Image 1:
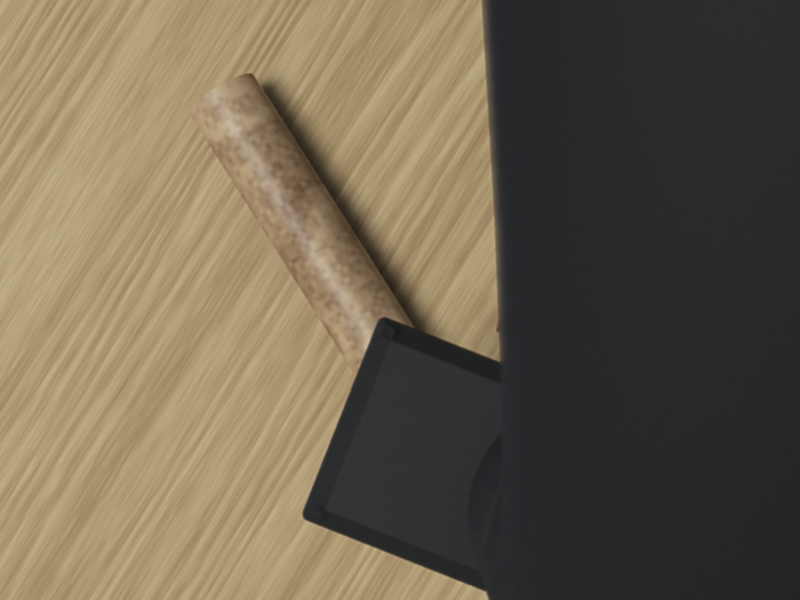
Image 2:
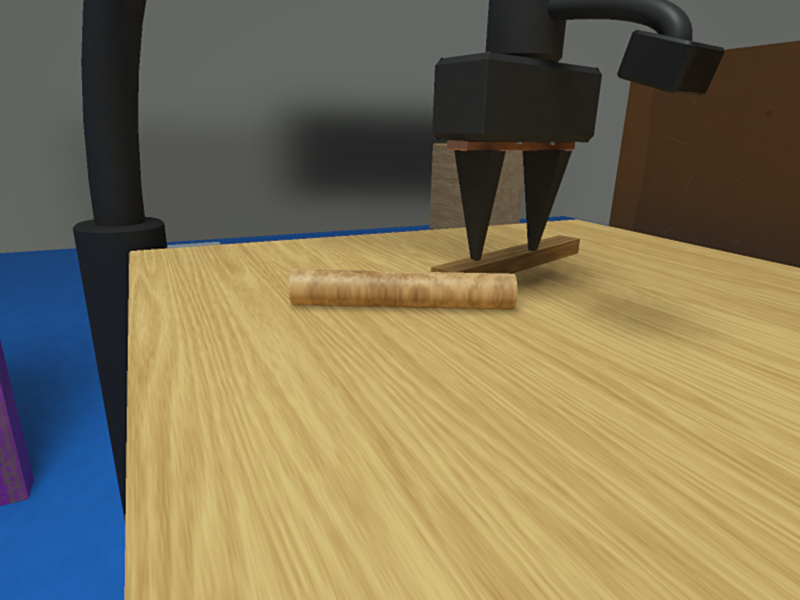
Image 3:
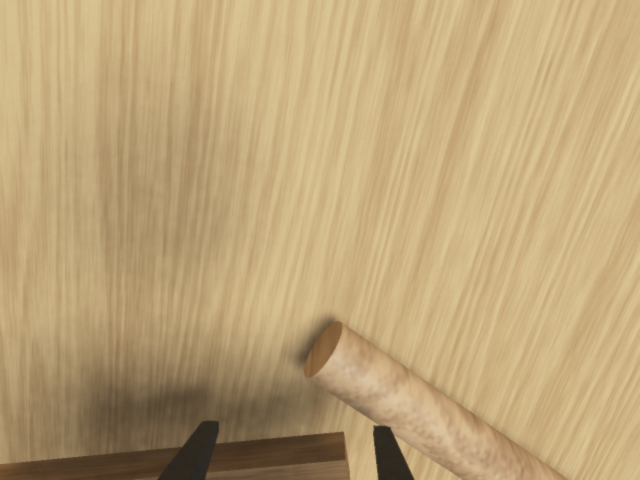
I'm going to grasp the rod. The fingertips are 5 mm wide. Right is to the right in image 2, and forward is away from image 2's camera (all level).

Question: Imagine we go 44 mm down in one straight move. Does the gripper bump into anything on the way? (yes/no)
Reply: yes
